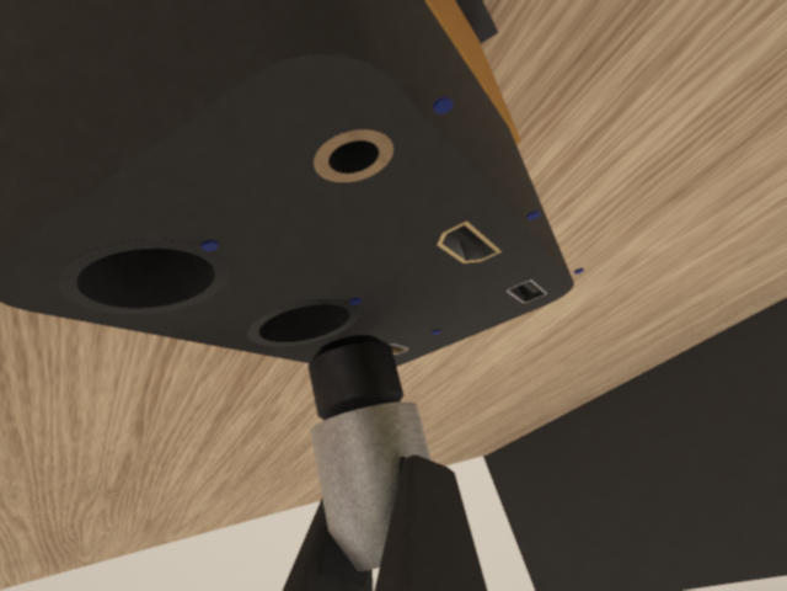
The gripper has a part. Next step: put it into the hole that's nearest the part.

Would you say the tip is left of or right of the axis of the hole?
Right
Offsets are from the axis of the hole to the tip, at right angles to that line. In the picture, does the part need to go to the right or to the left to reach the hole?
It needs to go to the left.
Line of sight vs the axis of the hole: 69°
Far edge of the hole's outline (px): (309, 339)
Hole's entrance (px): (305, 324)
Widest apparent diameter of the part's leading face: 59 px
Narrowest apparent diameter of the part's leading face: 17 px
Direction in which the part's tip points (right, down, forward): [-0.24, -0.90, 0.36]
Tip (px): (347, 345)
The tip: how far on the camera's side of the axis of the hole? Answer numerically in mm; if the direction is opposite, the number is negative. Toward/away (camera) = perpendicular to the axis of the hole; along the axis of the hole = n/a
-5.0
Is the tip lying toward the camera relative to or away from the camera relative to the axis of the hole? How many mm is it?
Away, 5.0 mm
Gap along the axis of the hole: 4.2 mm
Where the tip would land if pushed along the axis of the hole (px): (342, 325)
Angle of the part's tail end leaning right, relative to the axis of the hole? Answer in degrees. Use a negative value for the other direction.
-1
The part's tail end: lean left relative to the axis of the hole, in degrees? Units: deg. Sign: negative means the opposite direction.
1
